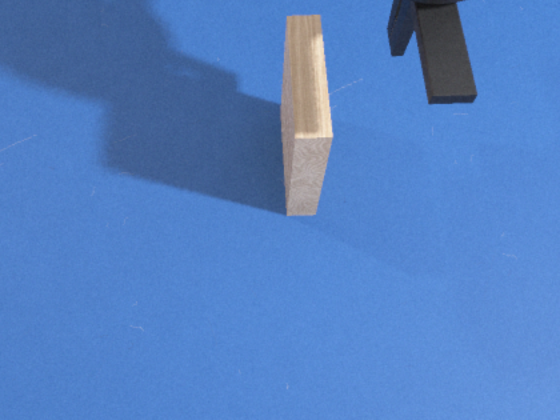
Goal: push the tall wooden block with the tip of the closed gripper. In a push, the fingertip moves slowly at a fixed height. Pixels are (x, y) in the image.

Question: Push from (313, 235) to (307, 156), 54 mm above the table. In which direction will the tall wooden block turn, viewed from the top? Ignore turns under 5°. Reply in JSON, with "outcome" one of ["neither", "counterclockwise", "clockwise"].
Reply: {"outcome": "neither"}
